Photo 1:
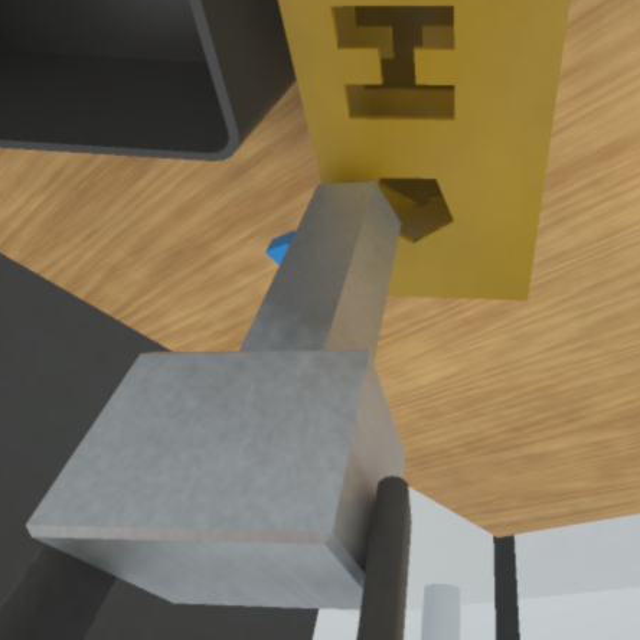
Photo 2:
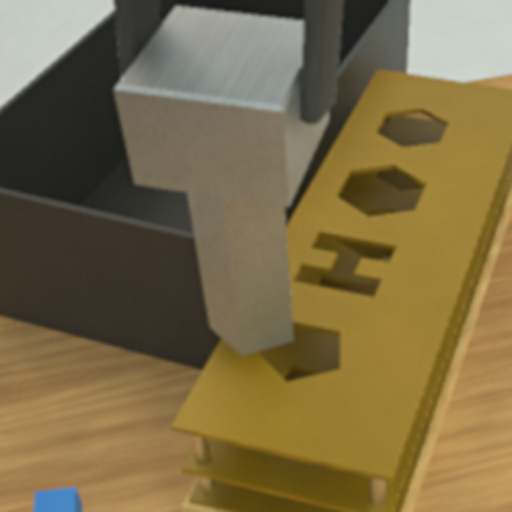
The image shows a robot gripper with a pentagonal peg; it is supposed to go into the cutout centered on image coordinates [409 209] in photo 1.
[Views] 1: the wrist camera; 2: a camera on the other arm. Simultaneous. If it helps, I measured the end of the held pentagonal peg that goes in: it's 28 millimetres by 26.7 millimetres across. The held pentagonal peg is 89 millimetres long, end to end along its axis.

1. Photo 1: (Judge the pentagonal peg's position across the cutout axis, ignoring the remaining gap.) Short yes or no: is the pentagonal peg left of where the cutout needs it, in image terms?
Yes

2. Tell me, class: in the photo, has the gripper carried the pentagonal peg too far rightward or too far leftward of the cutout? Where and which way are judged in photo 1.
It has carried it too far leftward.

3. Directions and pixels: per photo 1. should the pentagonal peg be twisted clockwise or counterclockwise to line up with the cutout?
clockwise

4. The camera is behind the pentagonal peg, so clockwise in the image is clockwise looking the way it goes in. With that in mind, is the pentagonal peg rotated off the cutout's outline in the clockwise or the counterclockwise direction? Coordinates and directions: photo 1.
It's rotated off in the counterclockwise direction.

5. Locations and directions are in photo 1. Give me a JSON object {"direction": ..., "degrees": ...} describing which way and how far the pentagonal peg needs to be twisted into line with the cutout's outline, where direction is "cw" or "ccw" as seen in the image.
{"direction": "cw", "degrees": 4}
